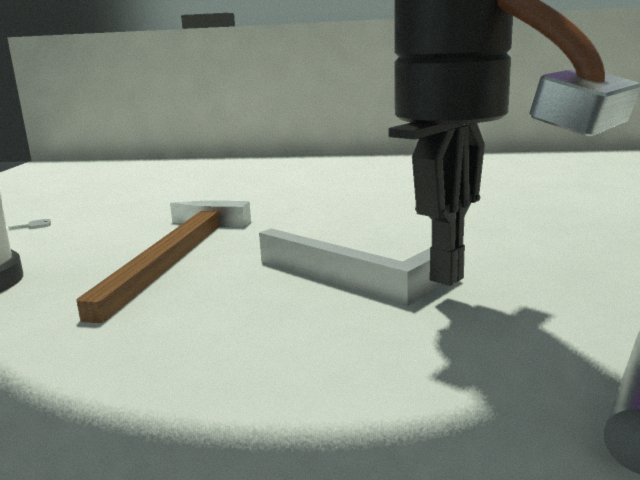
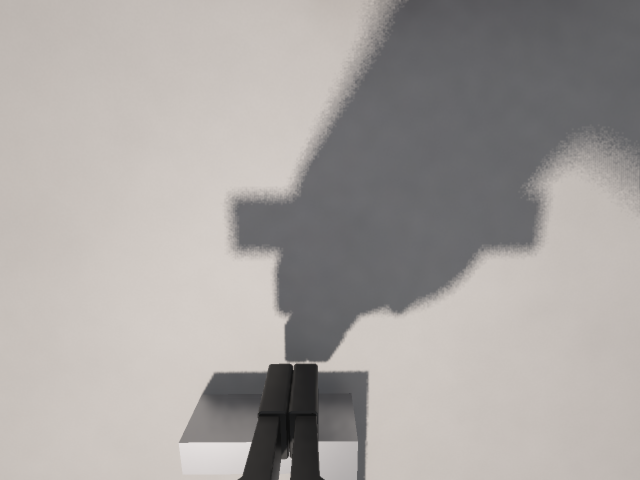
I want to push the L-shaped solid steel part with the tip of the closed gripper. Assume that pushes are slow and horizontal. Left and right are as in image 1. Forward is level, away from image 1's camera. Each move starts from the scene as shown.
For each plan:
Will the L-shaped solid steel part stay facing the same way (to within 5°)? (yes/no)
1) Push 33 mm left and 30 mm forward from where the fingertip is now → yes
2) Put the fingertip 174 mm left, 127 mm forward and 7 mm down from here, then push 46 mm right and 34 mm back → yes
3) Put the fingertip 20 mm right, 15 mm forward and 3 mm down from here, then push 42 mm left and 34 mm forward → no
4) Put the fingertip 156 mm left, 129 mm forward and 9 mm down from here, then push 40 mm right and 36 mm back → yes
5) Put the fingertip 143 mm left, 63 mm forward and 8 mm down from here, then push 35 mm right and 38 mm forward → no
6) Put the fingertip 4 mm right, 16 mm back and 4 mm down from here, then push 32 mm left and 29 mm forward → yes
